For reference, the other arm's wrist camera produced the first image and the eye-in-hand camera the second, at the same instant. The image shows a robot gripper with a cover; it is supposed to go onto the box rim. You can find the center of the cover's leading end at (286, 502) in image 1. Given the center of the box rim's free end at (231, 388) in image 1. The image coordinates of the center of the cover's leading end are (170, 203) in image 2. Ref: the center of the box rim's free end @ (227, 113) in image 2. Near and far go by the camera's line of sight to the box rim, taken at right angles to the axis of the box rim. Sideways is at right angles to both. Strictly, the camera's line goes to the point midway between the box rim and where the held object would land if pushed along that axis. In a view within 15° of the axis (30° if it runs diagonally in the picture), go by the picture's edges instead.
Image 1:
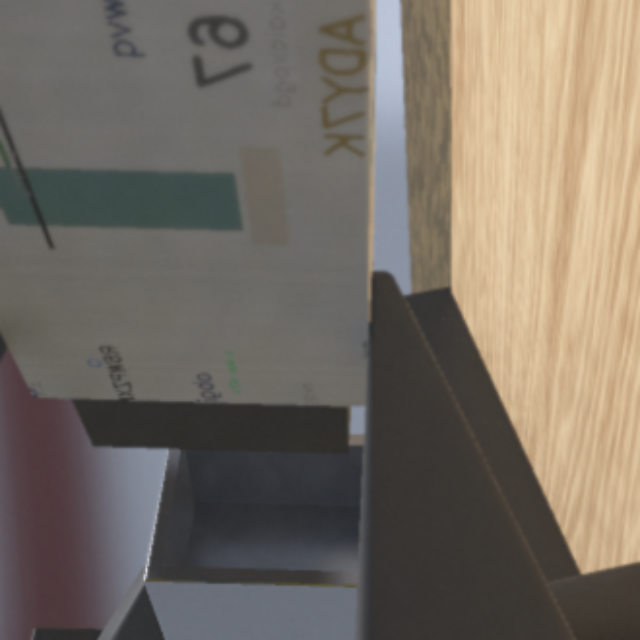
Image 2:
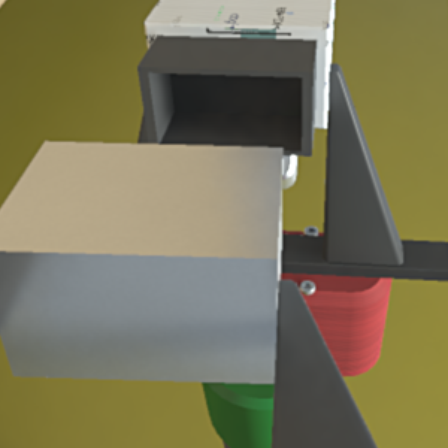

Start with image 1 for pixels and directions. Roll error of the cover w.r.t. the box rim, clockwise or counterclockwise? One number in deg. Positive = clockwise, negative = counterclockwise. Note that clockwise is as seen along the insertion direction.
1

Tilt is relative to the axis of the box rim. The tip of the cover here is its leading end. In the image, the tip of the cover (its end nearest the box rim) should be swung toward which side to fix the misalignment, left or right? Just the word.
left

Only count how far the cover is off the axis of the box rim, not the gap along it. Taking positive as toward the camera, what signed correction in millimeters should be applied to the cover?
-7.9 mm

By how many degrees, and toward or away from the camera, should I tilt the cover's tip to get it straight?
3 degrees, away from the camera.

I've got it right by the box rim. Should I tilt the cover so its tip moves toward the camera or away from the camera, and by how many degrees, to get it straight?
Tip away from the camera, 3°

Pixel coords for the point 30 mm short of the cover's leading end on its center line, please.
(287, 565)

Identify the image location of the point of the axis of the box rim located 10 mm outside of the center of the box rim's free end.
(237, 421)

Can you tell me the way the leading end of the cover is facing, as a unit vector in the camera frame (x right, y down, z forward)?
[0.07, -0.69, -0.72]

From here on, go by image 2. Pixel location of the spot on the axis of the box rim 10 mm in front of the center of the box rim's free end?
(219, 136)

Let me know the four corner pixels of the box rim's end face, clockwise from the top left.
(137, 66), (313, 72), (311, 156), (149, 150)

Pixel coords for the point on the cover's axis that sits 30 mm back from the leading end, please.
(138, 312)

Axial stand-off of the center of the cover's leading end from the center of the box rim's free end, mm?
26.1 mm

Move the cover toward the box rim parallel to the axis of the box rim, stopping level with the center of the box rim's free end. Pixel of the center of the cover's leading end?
(196, 136)

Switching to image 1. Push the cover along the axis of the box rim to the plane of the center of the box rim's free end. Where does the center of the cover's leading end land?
(275, 425)

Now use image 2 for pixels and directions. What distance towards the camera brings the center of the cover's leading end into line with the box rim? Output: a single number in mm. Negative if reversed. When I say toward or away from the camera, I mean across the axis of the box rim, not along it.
8.3

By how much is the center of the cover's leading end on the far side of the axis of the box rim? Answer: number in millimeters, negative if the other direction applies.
8.3
